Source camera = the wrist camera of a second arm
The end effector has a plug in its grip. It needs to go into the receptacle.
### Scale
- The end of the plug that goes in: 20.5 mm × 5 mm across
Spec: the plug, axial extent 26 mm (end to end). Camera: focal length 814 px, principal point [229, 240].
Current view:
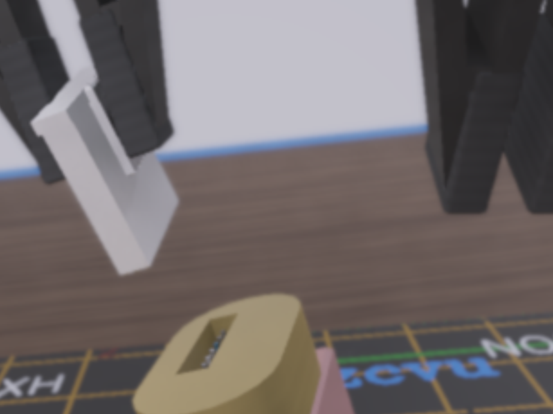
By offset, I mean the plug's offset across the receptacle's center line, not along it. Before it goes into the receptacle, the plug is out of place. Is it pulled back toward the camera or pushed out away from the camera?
Pushed out
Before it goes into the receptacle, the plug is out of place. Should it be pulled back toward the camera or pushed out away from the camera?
Pulled back
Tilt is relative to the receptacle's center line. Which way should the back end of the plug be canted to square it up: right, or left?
It should be canted right.
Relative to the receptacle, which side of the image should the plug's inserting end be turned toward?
Left
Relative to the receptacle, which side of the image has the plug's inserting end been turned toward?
Right
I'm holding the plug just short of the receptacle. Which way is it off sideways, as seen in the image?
Left.
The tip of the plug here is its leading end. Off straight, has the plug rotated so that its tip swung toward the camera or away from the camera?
Away from the camera
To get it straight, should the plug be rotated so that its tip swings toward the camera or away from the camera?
Toward the camera
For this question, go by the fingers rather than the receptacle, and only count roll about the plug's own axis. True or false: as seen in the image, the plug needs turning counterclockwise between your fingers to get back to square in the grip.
True
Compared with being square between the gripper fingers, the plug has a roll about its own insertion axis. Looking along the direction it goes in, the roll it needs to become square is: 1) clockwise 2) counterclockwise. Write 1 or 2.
2
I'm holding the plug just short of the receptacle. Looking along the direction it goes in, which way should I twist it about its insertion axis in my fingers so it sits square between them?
Counterclockwise
